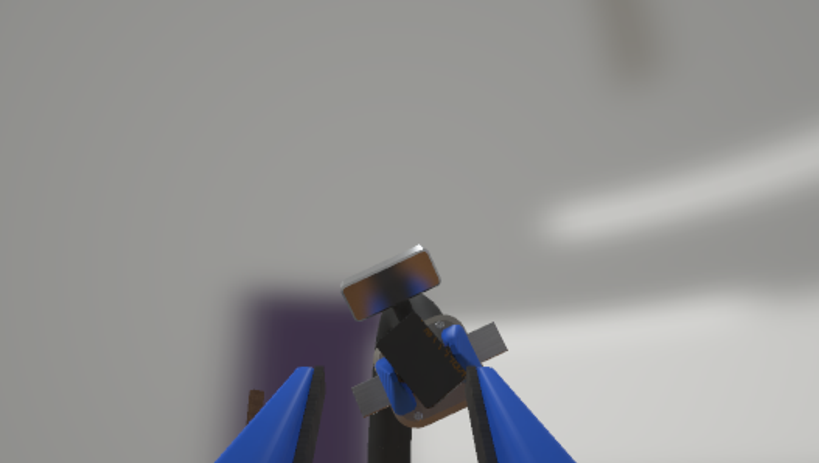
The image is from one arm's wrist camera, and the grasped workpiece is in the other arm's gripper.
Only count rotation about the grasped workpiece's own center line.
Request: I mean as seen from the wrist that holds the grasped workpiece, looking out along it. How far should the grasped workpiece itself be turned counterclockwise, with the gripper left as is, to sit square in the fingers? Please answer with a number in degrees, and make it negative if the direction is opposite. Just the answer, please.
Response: 15
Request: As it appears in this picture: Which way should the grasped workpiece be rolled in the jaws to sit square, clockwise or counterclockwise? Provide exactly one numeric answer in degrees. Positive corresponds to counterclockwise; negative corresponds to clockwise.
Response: -15
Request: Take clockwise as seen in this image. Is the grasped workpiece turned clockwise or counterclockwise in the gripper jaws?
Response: Counterclockwise
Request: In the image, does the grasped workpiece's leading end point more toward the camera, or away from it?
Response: Toward
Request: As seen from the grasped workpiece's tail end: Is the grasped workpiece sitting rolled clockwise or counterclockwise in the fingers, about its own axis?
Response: Clockwise
